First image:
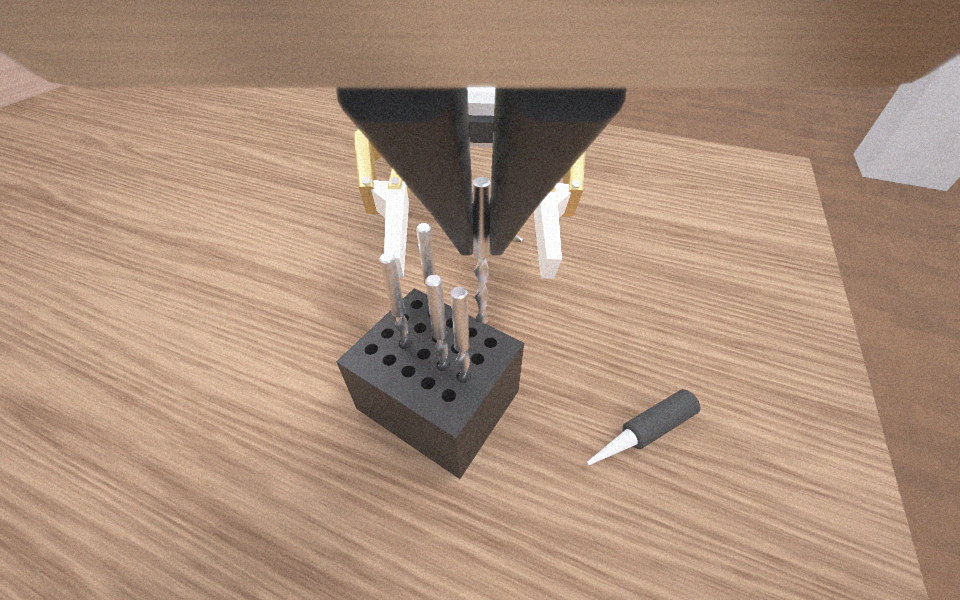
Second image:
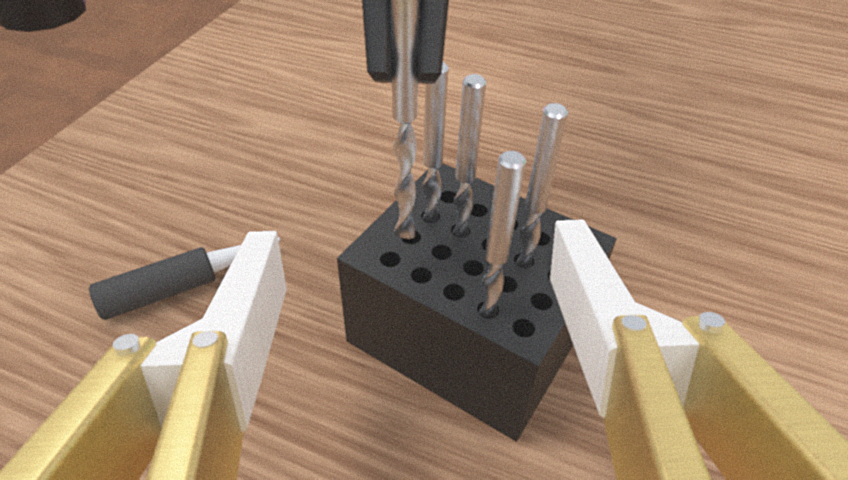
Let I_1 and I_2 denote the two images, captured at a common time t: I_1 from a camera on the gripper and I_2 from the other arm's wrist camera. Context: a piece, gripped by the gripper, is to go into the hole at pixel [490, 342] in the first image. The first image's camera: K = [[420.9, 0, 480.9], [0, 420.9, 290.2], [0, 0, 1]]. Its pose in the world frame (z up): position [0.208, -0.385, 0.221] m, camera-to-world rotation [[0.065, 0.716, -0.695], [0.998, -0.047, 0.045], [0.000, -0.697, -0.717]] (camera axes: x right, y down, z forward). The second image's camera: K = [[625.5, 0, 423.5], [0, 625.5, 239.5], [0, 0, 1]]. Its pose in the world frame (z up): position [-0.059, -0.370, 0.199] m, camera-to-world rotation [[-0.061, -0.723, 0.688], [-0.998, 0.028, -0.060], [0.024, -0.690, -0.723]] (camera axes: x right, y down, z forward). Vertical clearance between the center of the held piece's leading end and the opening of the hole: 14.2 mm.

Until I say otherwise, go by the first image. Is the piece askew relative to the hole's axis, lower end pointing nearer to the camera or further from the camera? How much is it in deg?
0 degrees

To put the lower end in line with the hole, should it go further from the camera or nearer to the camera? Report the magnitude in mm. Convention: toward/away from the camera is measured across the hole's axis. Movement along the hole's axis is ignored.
nearer, 2.4 mm
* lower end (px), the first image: [481, 321]
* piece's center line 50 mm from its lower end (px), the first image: [481, 241]
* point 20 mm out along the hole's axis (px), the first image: [491, 317]
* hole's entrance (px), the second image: [390, 259]
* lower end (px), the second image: [404, 234]
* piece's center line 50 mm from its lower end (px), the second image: [404, 94]
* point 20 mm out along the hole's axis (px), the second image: [389, 215]
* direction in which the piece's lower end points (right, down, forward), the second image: [-0.02, 0.69, 0.72]
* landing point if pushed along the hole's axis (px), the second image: [404, 265]
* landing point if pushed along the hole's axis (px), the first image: [481, 338]
